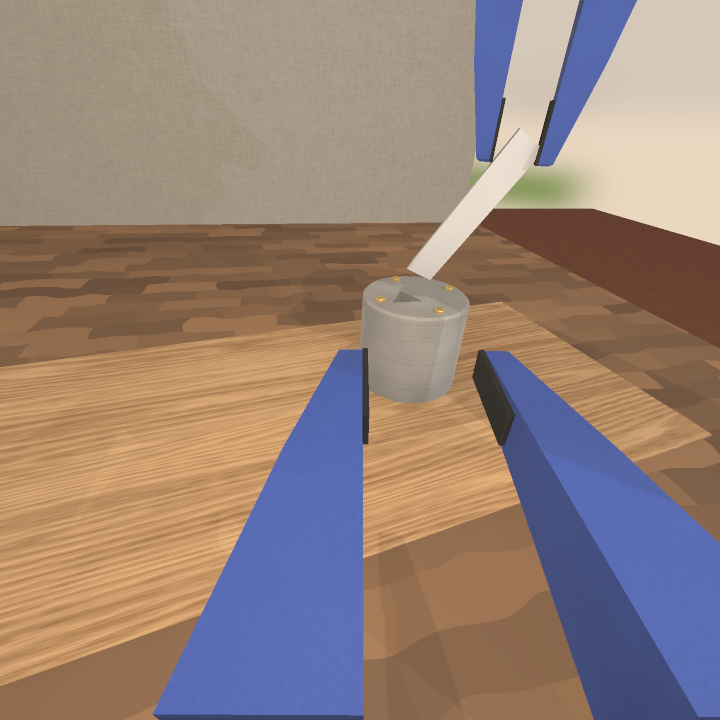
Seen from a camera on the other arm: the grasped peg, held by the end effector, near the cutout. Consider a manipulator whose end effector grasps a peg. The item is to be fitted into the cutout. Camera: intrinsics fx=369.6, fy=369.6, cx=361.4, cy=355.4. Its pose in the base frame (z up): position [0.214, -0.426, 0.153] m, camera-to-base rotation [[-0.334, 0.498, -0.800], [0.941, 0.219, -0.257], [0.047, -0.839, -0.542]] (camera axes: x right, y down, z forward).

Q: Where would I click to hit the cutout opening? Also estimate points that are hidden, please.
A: (405, 298)

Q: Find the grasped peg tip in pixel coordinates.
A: (416, 269)

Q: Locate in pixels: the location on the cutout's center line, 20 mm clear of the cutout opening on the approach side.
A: (409, 266)

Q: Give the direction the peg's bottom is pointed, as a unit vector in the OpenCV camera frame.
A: [-0.53, 0.60, 0.60]

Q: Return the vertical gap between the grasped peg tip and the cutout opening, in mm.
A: 17.4

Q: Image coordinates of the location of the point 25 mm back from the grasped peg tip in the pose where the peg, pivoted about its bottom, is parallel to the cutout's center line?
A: (422, 226)

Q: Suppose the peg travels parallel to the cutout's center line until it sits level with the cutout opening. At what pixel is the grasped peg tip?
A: (413, 296)

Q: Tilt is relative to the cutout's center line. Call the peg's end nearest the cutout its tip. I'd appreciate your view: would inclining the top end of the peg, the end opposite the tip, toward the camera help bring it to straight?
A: No

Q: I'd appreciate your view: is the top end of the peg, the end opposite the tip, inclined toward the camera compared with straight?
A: Yes

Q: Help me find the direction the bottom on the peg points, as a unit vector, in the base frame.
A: [0.00, -0.52, -0.85]

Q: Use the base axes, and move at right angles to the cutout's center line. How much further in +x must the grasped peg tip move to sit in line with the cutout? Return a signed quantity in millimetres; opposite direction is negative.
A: 5.0

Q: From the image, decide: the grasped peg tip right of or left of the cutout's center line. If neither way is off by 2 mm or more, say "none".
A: Right

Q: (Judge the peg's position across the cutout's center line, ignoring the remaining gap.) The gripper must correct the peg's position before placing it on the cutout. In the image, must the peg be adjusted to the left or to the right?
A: To the left

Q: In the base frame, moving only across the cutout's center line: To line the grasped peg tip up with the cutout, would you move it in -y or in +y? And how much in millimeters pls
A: 3.5 mm -y

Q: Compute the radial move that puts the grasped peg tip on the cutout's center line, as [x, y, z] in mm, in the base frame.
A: [5.0, -3.5, 0.0]

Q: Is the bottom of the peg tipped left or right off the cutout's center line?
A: Left

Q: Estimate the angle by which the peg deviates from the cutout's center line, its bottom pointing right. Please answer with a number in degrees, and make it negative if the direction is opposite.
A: -31

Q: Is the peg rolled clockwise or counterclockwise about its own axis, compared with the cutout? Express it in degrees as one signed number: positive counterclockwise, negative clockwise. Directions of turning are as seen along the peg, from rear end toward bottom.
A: 2
